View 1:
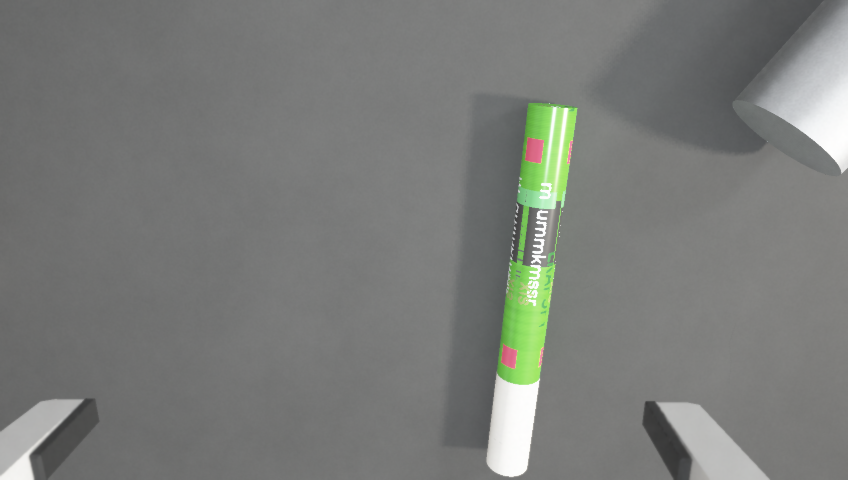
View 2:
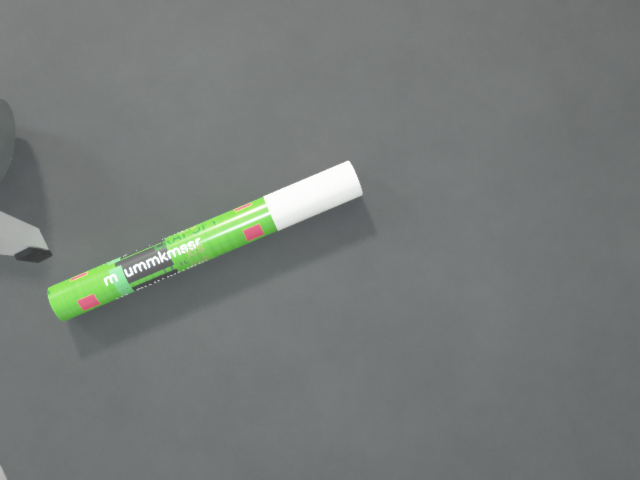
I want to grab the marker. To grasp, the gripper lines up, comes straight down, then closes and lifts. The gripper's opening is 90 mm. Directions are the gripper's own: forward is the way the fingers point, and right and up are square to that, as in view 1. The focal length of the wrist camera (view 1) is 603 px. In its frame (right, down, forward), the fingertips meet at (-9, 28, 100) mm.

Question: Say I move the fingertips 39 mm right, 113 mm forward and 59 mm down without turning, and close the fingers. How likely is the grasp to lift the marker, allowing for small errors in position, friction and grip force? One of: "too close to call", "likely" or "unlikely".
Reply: too close to call

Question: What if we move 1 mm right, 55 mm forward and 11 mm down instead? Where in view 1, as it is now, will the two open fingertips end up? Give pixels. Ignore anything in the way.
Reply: (220, 326) and (568, 327)

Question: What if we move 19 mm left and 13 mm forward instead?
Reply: (33, 369) and (516, 371)

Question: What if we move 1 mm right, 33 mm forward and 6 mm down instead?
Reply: (185, 349) and (594, 350)

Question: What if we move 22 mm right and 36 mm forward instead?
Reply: (281, 318) and (688, 320)
